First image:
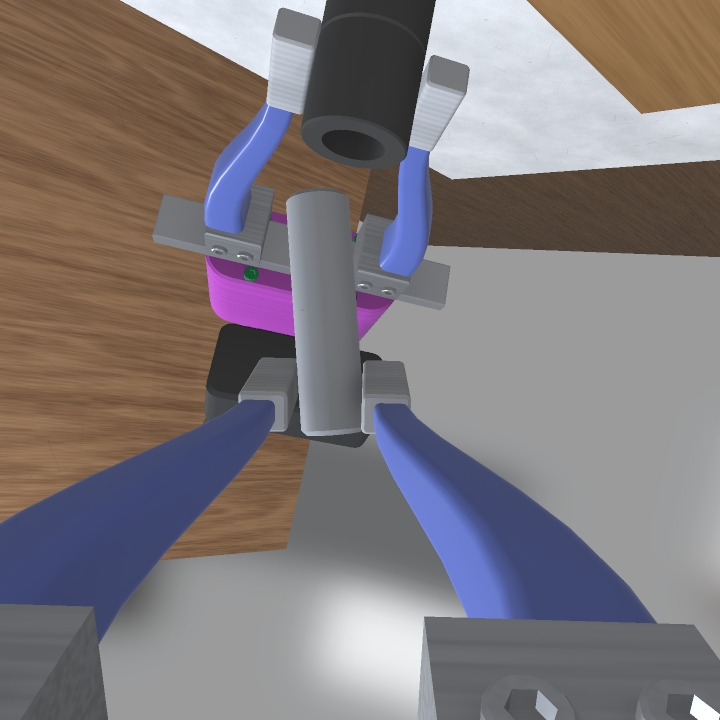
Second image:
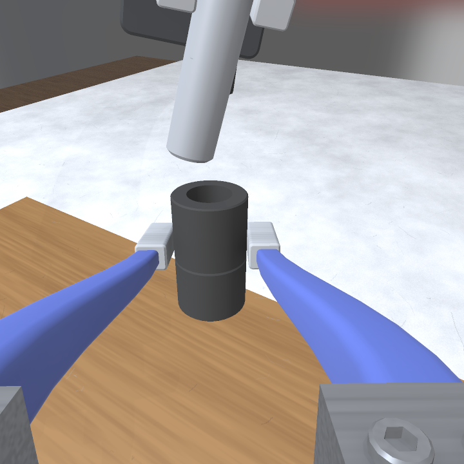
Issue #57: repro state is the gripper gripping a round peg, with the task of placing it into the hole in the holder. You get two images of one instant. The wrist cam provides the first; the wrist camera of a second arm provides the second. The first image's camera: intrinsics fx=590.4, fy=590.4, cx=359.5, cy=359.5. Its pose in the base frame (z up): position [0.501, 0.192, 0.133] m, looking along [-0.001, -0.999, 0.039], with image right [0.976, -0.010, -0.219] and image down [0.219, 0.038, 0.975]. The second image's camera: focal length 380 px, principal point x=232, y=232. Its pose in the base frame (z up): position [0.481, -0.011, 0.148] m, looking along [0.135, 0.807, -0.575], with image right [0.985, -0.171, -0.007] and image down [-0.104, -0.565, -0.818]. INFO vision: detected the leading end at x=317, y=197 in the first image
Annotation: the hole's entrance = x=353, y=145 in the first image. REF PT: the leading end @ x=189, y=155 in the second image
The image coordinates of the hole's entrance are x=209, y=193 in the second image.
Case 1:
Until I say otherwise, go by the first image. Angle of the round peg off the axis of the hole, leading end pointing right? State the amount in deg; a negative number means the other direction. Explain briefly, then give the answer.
Leading end at x=317, y=197
30 mm back along its center line: x=328, y=353
If it were straight, that would be at x=286, y=351
The difference has a component of 41.1 px right
At about 5.37 px/mm, that's 41.1 / 5.37 = 7.7 mm
Its tail end leans asin(7.7 / 30) = 15° that way, so its leading end points left
Final answer: -15
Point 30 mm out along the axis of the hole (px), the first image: x=323, y=298
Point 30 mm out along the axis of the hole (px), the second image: x=206, y=72
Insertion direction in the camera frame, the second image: [-0.01, 0.88, 0.47]
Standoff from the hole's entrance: 10.9 mm
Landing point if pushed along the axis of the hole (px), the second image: x=191, y=195
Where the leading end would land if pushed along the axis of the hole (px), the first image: x=328, y=142
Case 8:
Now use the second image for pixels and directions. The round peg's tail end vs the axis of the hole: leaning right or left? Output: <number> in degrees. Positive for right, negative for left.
15
